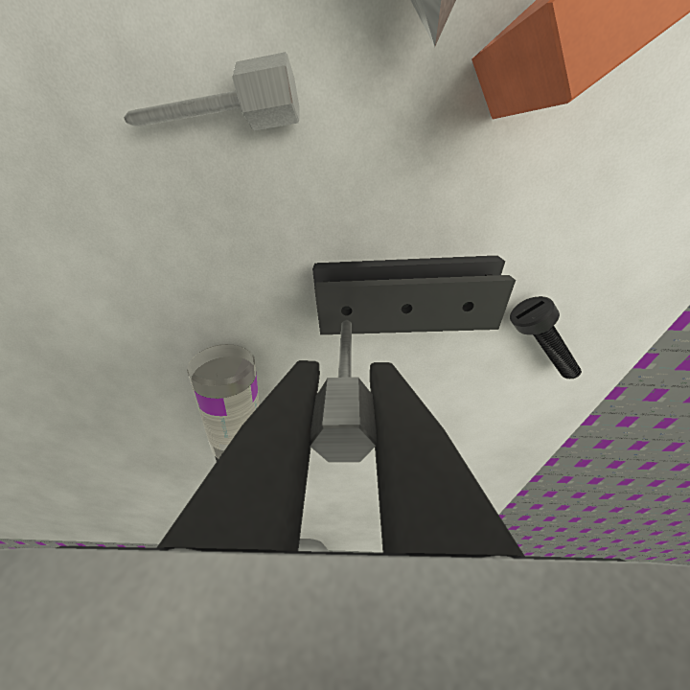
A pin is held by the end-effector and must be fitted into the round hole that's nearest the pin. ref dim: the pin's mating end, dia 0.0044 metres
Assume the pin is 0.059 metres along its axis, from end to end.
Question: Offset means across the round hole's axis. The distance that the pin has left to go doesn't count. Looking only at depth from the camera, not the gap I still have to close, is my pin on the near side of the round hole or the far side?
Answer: It's on the far side.
